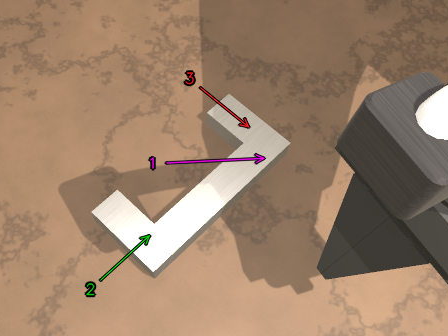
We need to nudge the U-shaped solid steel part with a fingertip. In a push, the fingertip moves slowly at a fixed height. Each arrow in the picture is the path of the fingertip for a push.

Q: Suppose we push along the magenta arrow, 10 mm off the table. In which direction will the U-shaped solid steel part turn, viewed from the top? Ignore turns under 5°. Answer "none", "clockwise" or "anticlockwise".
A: clockwise
